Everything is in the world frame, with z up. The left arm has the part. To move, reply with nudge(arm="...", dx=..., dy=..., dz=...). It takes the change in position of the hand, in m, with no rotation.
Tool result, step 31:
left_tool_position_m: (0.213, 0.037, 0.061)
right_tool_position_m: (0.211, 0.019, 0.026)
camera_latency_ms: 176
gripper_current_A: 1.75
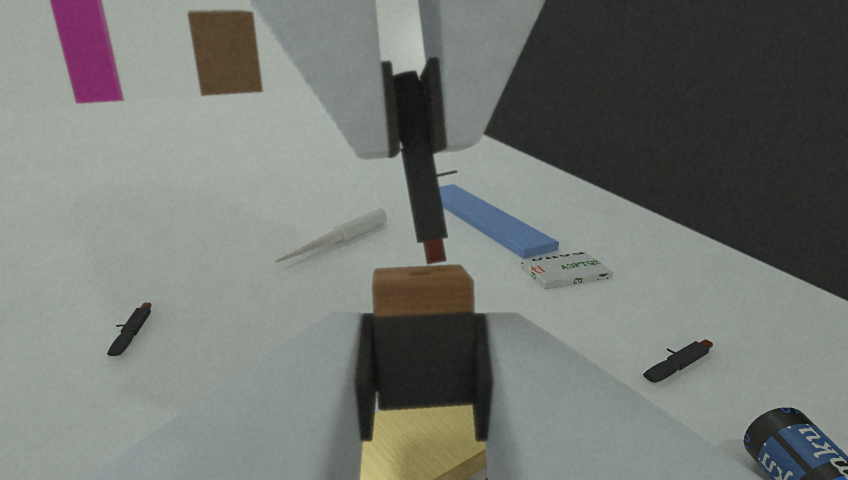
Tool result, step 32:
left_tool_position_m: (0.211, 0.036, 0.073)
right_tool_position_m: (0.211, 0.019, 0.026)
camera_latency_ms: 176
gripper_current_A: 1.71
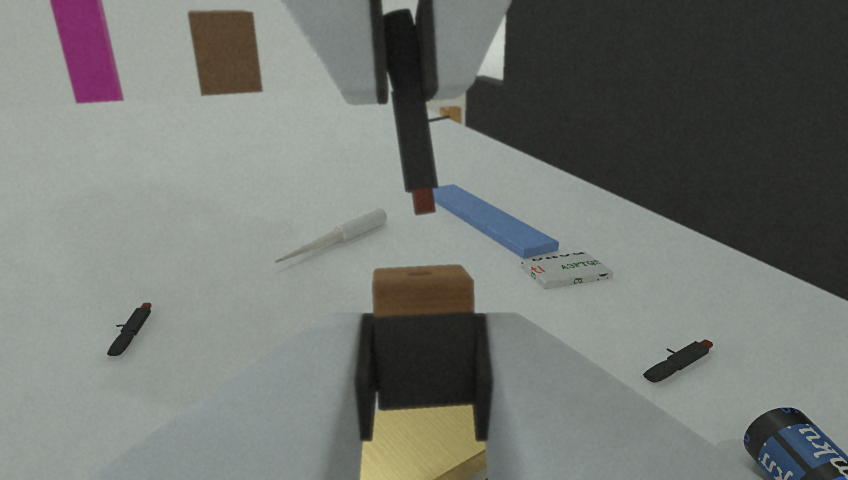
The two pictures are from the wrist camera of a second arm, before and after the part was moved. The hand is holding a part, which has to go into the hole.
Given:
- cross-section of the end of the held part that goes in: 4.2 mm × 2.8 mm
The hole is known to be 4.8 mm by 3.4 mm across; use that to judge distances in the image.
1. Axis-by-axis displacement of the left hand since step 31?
(-0.002, -0.001, 0.012)
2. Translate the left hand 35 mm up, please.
nudge(arm="left", dx=0.000, dy=0.000, dz=0.035)
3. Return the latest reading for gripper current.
1.71 A
